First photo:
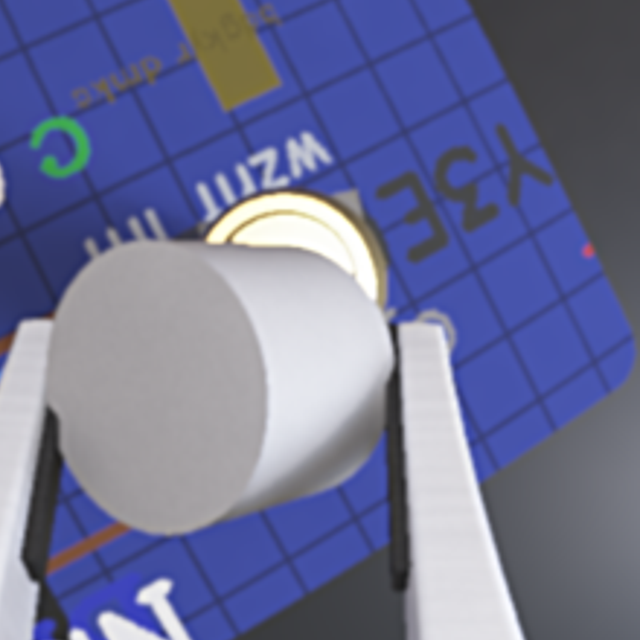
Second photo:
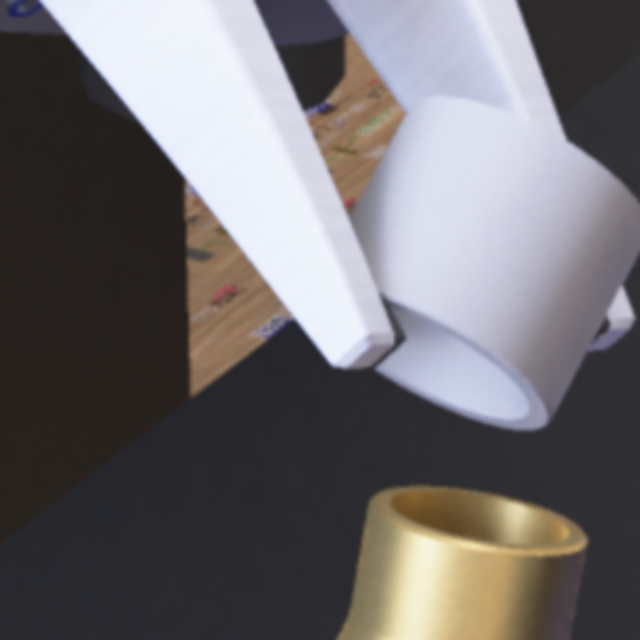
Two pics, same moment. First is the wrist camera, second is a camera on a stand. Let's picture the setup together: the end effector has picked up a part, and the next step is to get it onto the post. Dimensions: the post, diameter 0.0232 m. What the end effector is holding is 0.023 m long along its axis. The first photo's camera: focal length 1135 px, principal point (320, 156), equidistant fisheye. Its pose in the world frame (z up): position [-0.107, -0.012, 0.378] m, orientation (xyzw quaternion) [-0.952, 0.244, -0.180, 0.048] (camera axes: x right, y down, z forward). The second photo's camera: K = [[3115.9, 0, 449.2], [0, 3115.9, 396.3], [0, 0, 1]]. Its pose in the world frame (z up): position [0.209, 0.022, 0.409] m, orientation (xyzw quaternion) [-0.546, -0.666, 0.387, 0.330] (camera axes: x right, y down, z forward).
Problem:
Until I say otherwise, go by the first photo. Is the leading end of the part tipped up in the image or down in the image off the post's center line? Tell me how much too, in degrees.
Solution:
2° up

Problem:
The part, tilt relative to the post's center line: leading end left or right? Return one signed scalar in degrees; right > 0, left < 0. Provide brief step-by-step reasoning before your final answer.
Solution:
Leading end at (284, 369)
20 mm back along its center line: (170, 385)
If it were straight, that would be at (278, 384)
The difference has a component of 110.4 px left
At about 10.2 px/mm, that's 110.4 / 10.2 = 10.8 mm
Its back end leans asin(10.8 / 20) = 33° that way, so its leading end points right
Final answer: 33

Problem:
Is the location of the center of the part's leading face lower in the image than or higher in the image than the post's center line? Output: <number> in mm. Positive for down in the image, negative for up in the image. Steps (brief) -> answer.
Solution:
Leading end at (284, 369), post at (283, 284)
Gap along the axis ≈ 14.5 mm
Pushed straight on, it lands at (287, 361)
Its miss has a component of 77.7 px down in the image
Scale that way ≈ 7.88 px/mm
Offset = 77.7 / 7.88 = 9.9 mm
Final answer: 9.9

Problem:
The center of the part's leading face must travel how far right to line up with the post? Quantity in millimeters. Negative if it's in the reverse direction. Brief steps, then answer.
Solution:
Leading end at (284, 369), post at (283, 284)
Gap along the axis ≈ 14.5 mm
Pushed straight on, it lands at (287, 361)
Its miss has a component of 4.7 px right
Scale that way ≈ 7.91 px/mm
Offset = 4.7 / 7.91 = 0.6 mm
Final answer: -0.6
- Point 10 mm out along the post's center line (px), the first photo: (280, 283)
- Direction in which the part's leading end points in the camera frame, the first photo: [0.54, 0.07, 0.84]
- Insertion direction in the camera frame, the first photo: [0.00, 0.12, 0.99]
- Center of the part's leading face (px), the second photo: (427, 359)
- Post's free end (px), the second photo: (479, 517)
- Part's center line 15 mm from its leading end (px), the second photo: (492, 240)
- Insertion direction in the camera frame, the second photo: [-0.17, 0.96, 0.21]
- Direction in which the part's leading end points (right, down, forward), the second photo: [-0.46, 0.85, -0.27]
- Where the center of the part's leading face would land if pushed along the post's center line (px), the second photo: (404, 491)

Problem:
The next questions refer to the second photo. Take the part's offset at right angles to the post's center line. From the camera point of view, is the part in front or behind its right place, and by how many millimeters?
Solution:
Behind, 5.4 mm

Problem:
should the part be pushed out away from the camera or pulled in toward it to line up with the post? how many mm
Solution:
pulled in toward the camera, 5.4 mm
